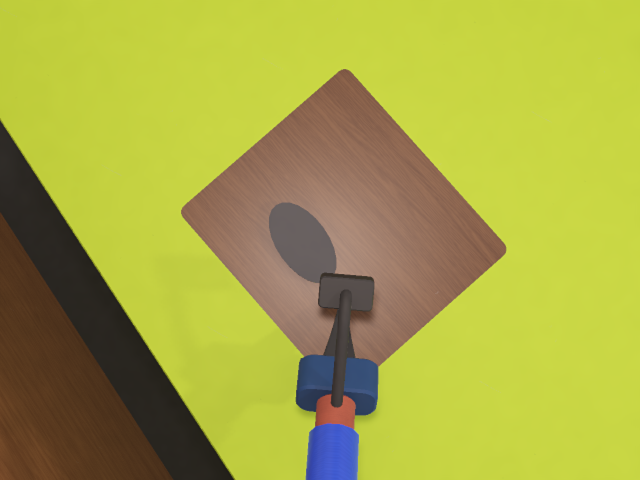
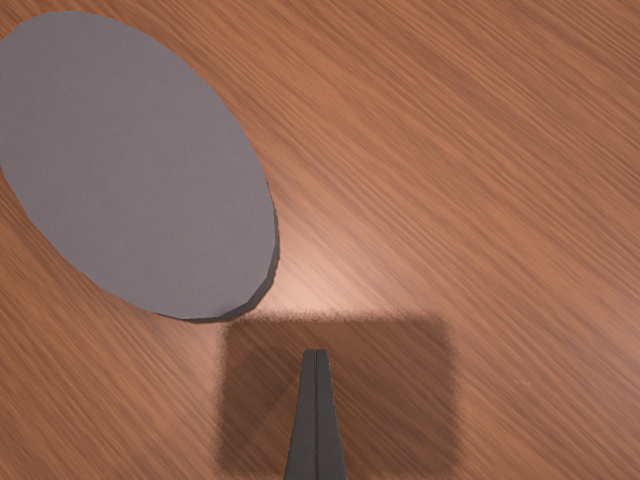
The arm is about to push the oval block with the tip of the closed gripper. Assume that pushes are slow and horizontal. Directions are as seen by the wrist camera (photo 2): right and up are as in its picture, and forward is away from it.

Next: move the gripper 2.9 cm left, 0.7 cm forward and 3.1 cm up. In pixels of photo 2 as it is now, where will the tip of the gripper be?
(219, 247)

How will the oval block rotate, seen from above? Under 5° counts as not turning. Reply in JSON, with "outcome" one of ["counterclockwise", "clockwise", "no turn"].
{"outcome": "no turn"}

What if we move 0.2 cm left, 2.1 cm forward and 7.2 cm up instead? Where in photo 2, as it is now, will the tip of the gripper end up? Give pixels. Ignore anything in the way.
(310, 123)
